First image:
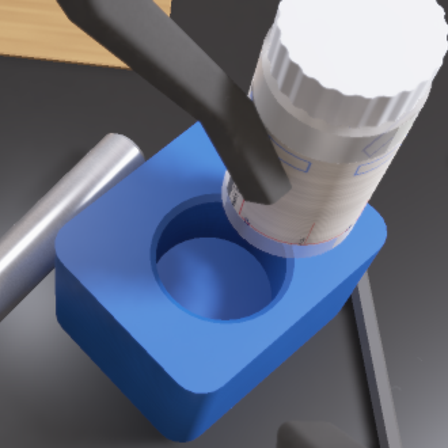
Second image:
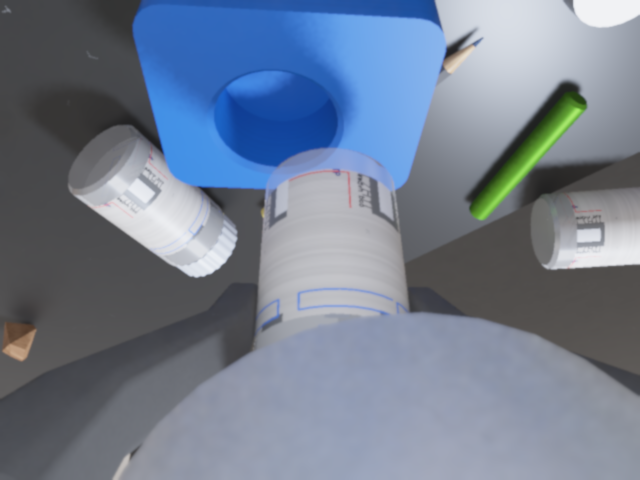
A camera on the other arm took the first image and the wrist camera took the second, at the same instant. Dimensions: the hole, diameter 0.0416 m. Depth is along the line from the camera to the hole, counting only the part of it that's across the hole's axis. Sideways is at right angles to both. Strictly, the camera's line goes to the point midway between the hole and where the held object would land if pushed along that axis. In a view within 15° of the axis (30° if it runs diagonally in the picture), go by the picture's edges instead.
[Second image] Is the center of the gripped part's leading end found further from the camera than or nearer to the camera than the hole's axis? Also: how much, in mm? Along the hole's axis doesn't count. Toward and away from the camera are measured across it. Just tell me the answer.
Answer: 5.5 mm further

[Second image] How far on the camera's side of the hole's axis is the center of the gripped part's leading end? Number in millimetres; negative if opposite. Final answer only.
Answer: -5.5
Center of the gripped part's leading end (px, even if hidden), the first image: (288, 199)
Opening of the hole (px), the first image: (222, 256)
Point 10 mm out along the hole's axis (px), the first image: (227, 242)
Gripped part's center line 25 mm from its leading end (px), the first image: (307, 155)
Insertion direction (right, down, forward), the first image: [-0.01, 0.37, 0.93]
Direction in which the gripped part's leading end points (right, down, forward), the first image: [-0.01, 0.37, 0.93]
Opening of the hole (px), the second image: (276, 127)
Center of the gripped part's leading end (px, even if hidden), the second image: (330, 190)
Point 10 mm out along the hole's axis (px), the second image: (274, 148)
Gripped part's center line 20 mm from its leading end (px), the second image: (331, 241)
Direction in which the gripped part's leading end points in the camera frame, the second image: [0.00, -0.81, 0.58]
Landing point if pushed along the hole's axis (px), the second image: (329, 141)
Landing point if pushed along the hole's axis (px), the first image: (274, 234)

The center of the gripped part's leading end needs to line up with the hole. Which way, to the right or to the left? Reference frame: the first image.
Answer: Left

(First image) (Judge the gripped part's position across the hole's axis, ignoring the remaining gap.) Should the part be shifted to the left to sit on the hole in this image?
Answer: Yes
